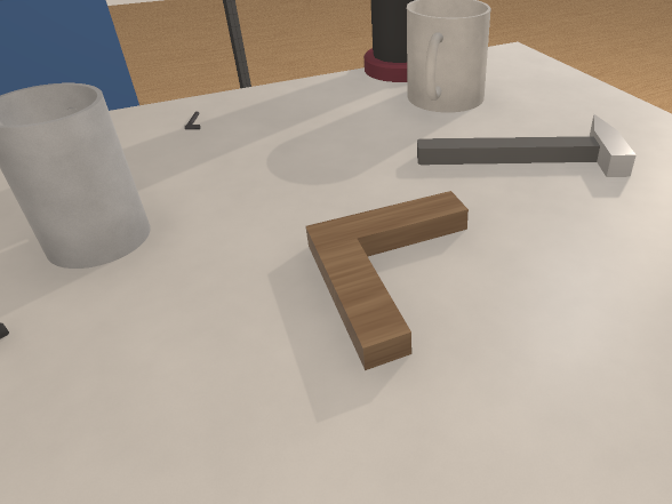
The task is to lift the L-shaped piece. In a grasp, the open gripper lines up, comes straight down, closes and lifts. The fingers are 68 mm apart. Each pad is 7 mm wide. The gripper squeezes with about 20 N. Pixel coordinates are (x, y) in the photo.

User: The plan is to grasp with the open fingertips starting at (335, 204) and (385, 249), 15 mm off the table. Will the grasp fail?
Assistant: No.
